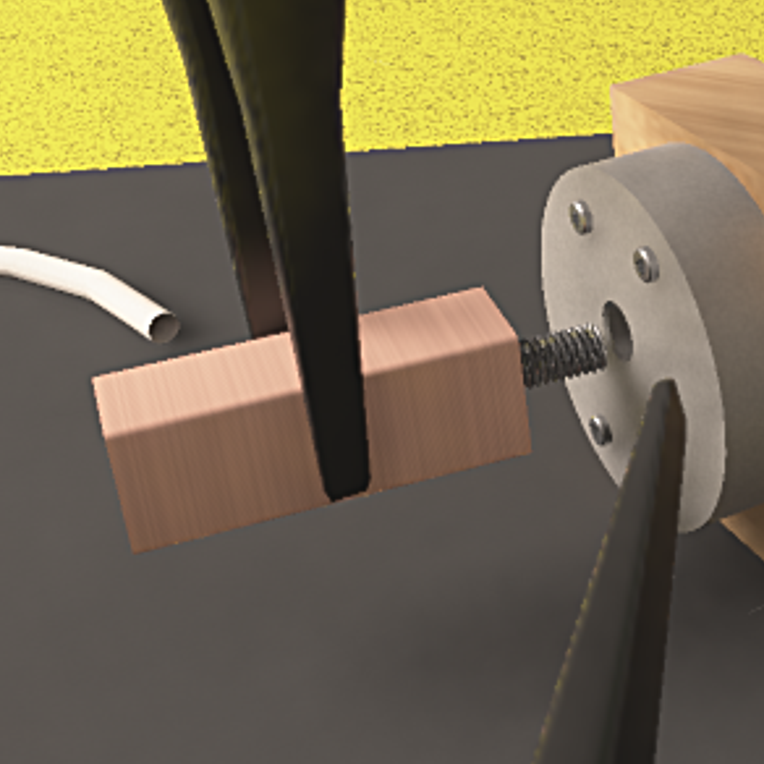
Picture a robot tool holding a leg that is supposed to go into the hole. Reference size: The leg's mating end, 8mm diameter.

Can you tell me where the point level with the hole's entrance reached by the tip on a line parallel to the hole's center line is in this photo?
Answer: (612, 341)

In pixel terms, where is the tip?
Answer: (598, 346)

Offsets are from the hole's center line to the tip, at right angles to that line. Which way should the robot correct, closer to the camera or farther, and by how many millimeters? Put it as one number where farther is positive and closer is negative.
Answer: -3.3 mm

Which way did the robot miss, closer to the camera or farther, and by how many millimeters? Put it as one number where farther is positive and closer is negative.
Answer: +3.3 mm

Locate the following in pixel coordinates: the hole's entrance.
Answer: (617, 331)

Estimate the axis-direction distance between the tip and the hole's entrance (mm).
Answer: 2.3 mm

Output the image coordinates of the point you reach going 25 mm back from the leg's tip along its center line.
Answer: (441, 384)

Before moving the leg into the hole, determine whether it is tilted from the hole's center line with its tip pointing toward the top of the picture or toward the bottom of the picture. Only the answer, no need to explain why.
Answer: Down

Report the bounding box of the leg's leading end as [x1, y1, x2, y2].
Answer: [590, 322, 607, 370]

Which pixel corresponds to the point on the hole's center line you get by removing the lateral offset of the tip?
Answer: (604, 335)

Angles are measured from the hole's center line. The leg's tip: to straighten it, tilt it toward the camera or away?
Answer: Away, by 7°.

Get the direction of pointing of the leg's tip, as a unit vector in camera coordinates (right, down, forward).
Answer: [0.91, -0.21, 0.36]

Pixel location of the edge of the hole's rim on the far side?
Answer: (607, 335)
